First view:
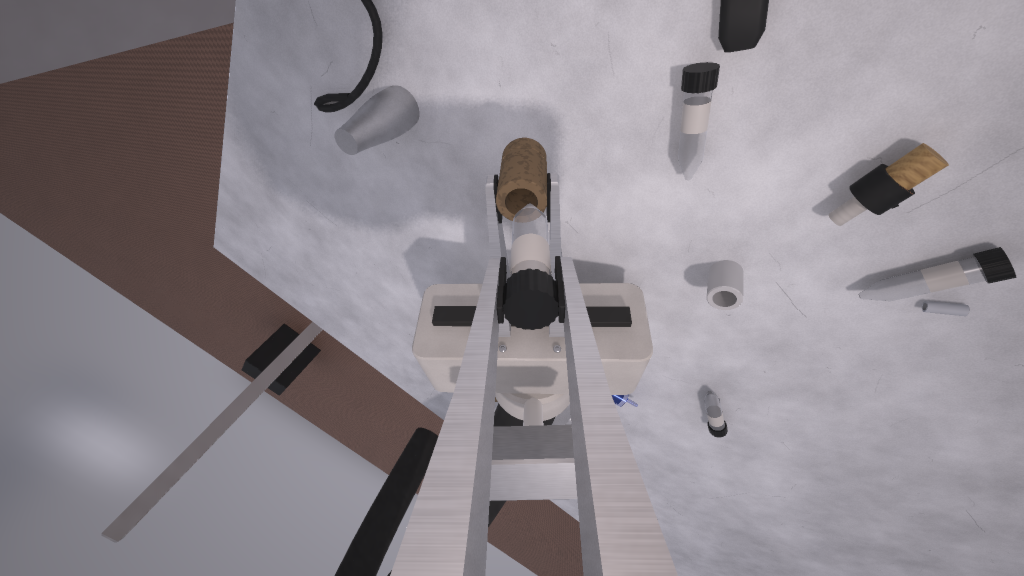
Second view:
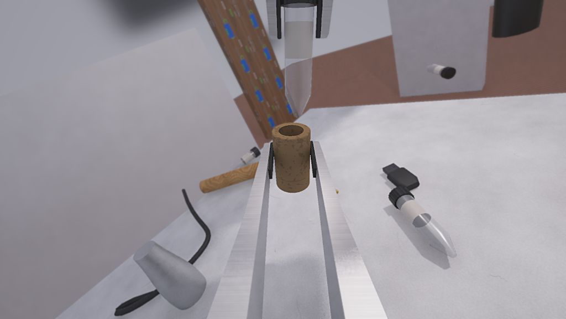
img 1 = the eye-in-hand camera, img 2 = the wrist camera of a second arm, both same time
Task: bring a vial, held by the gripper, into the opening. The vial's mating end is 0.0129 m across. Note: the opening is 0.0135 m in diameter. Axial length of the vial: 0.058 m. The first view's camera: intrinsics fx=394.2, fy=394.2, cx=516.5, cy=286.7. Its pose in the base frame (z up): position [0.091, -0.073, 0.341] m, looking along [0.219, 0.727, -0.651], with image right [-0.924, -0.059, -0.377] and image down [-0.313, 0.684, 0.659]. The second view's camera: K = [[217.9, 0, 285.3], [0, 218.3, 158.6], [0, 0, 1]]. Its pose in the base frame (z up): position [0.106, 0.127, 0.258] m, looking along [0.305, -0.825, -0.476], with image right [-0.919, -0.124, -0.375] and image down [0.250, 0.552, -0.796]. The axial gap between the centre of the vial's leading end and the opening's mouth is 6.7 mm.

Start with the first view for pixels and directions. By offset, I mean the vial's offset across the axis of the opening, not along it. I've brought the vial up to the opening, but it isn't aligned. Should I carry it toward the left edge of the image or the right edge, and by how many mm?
The left edge, 4 mm
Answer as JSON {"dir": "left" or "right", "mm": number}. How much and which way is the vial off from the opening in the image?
{"dir": "right", "mm": 4}
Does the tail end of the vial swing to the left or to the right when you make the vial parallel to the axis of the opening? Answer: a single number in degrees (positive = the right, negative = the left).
-1
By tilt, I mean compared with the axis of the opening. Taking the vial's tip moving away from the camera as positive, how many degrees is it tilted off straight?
5°
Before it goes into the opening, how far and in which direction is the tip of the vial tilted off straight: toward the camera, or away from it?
5° away from the camera
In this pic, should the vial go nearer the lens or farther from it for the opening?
Farther
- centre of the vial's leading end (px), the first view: [529, 207]
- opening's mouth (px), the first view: [521, 202]
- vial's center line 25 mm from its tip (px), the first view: [530, 244]
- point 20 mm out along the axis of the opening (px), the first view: [519, 233]
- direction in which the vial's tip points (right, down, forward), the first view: [0.02, -0.66, 0.75]
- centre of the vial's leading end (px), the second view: [297, 116]
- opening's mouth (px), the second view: [291, 130]
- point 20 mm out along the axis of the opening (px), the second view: [289, 93]
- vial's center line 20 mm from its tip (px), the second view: [298, 76]
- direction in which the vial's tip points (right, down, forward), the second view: [0.01, 0.88, 0.47]
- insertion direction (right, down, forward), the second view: [0.05, 0.83, 0.55]
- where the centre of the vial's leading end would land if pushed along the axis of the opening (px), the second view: [297, 128]
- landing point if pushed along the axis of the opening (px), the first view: [530, 197]
